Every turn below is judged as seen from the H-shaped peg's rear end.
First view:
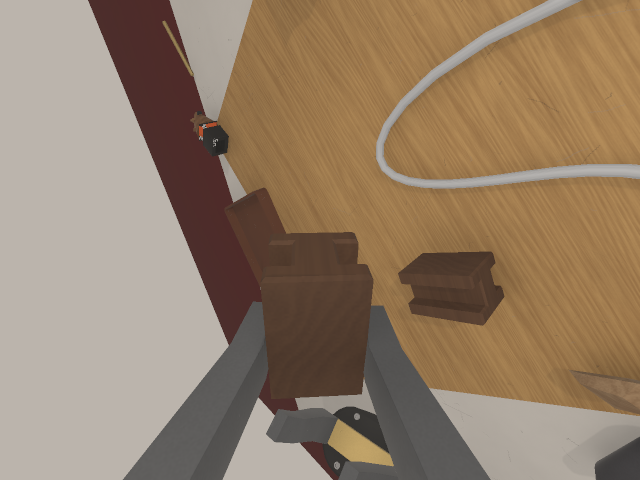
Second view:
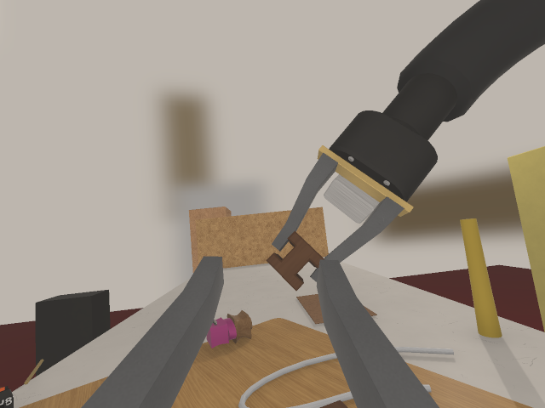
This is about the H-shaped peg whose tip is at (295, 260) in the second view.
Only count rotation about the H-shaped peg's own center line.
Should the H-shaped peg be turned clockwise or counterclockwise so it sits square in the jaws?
clockwise
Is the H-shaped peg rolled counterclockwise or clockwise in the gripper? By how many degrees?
4.7° counterclockwise
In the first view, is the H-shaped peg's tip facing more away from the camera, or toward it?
away
